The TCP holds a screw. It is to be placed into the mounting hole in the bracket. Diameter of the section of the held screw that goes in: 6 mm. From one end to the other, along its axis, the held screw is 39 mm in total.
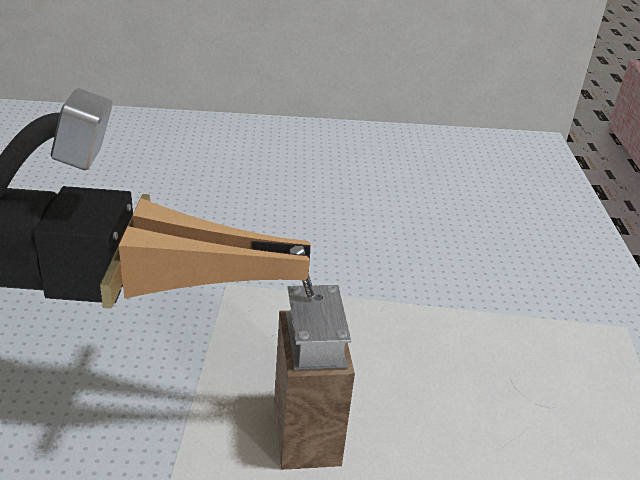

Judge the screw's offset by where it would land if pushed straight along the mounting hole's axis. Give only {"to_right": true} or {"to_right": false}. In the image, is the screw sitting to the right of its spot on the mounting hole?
{"to_right": false}

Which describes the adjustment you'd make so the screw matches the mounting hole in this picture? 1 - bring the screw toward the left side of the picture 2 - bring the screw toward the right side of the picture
2

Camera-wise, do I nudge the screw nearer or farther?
farther

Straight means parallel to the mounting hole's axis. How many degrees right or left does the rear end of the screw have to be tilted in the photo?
18° right.

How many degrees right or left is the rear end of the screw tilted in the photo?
18° left.
